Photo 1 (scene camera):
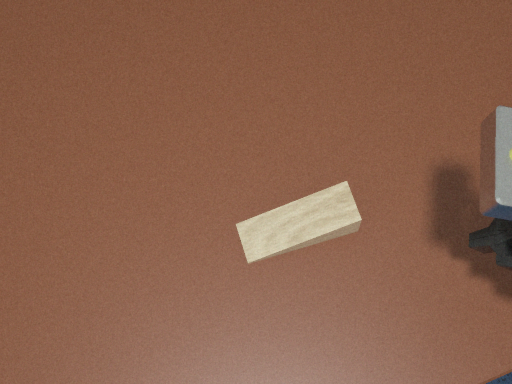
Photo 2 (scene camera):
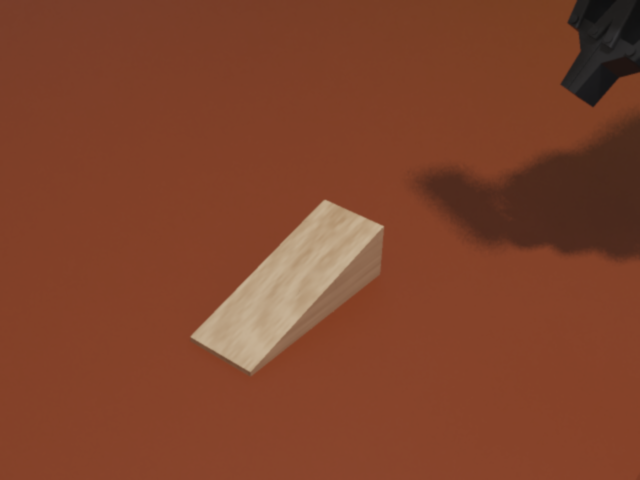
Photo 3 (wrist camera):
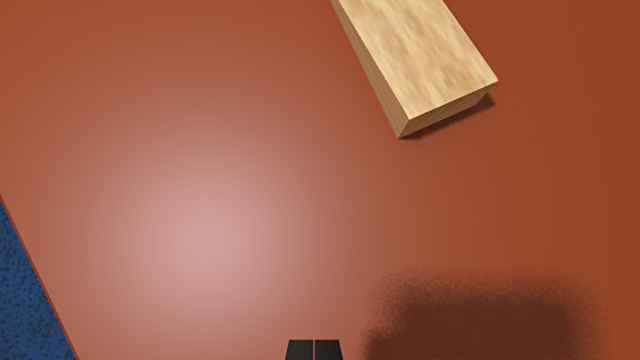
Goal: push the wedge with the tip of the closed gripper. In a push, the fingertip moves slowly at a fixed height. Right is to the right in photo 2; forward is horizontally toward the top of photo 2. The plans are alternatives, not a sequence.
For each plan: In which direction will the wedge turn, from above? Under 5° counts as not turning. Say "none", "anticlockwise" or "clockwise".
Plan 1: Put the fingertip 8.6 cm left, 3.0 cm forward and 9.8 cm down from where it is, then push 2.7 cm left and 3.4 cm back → none
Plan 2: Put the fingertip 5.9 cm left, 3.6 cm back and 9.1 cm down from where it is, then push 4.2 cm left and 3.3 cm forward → anticlockwise
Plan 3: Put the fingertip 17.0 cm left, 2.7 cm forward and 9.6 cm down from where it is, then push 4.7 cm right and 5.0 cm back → clockwise
